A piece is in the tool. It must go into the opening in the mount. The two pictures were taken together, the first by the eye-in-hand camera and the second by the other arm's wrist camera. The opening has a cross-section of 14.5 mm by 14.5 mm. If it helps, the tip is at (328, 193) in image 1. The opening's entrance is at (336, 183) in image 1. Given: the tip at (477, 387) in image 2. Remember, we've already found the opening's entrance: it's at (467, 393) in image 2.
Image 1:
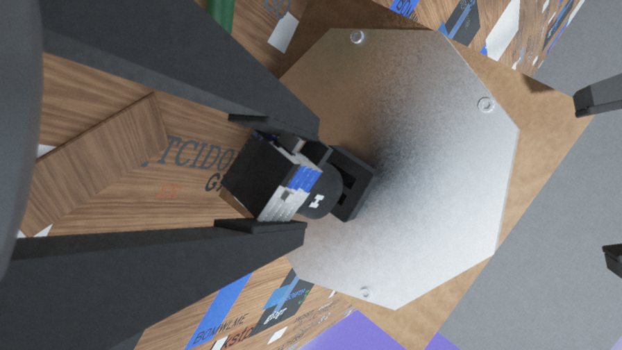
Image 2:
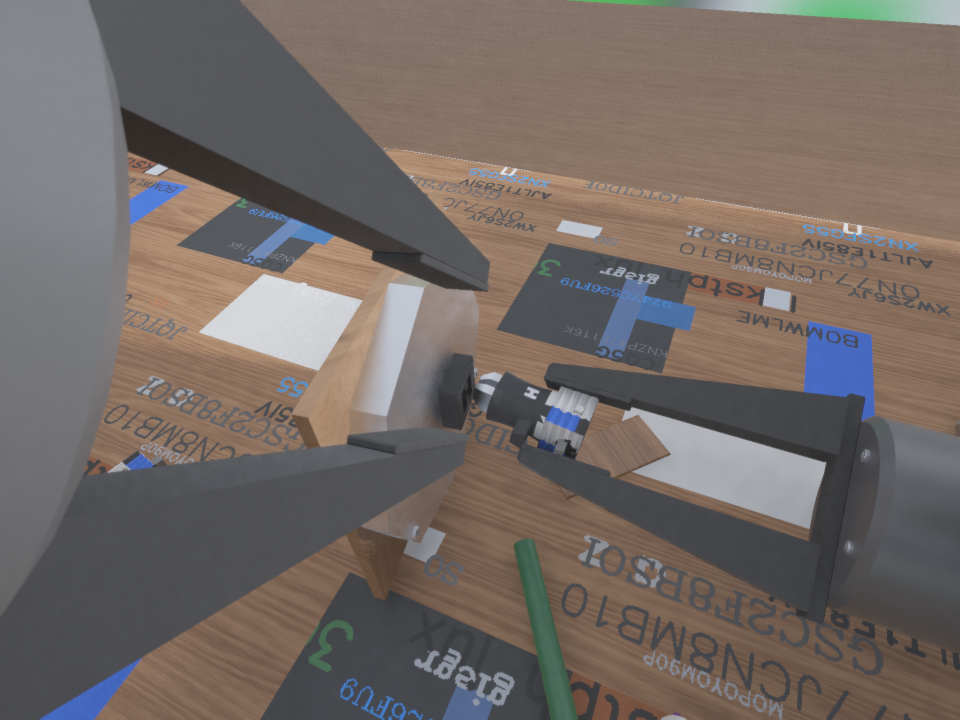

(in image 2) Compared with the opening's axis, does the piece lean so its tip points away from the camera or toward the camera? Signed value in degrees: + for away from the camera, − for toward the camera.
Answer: 0.8

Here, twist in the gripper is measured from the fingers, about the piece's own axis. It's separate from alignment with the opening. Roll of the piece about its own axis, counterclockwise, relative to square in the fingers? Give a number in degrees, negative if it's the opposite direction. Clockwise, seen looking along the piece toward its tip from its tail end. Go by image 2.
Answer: -28.4

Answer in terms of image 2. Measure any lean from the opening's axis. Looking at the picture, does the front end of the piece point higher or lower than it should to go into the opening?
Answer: higher

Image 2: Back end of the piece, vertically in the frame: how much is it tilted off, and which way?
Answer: 12.5°, down

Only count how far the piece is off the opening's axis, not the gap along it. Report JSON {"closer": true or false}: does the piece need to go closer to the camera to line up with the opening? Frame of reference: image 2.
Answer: {"closer": true}

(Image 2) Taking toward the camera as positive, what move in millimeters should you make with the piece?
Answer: 2.7 mm

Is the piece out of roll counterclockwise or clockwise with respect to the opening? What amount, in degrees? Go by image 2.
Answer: 2.2 degrees clockwise
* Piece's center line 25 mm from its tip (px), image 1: (299, 185)
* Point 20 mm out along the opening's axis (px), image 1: (315, 187)
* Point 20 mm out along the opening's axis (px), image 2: (508, 400)
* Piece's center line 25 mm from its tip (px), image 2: (525, 407)
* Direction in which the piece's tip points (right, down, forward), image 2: [-0.90, -0.36, 0.23]
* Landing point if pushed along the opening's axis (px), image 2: (469, 385)
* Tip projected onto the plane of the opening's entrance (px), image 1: (331, 192)

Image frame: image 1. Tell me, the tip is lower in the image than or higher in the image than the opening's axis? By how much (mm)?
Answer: 3.5 mm lower

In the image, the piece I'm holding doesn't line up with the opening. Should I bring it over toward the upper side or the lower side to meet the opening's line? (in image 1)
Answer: upper
